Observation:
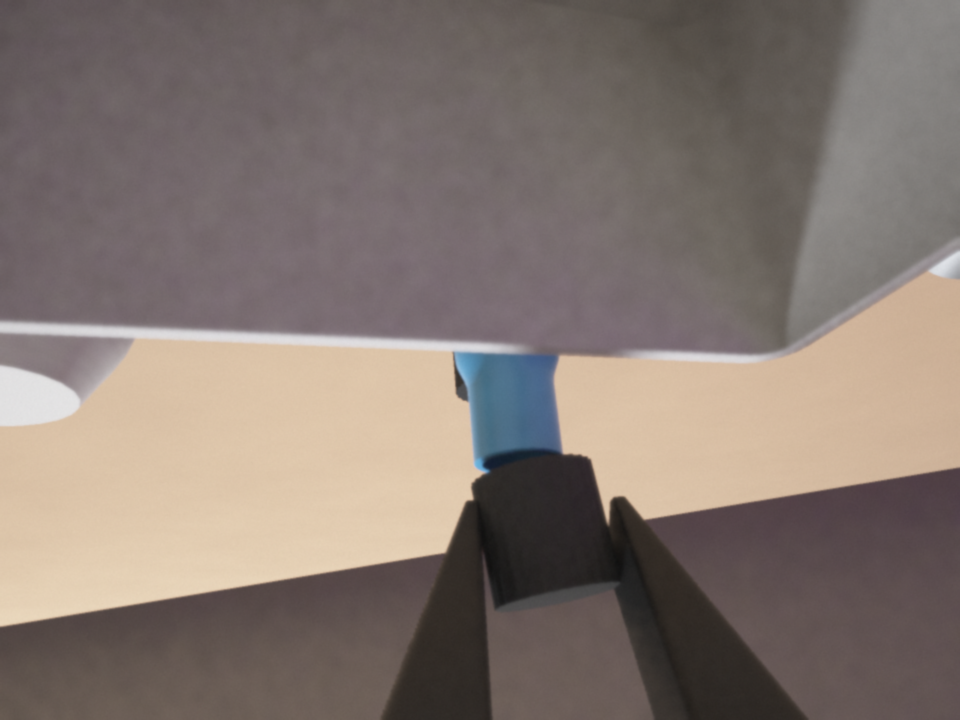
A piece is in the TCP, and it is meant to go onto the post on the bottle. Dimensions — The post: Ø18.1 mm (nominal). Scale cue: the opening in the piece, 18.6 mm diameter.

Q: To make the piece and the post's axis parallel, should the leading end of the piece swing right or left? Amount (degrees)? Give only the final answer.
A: 6° right
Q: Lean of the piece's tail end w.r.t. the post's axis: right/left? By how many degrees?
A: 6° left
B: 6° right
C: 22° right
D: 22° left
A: B
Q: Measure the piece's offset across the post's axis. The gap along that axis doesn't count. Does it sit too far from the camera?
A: No.
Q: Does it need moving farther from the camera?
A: Yes.
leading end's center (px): (531, 474)
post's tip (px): (518, 462)
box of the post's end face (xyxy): [474, 449, 563, 474]
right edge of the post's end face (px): (563, 458)
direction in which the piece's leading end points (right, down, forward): [-0.19, -0.90, 0.39]
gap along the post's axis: 3.1 mm
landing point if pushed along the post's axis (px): (529, 459)
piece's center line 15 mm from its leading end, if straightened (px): (539, 551)
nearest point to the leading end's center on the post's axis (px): (520, 477)
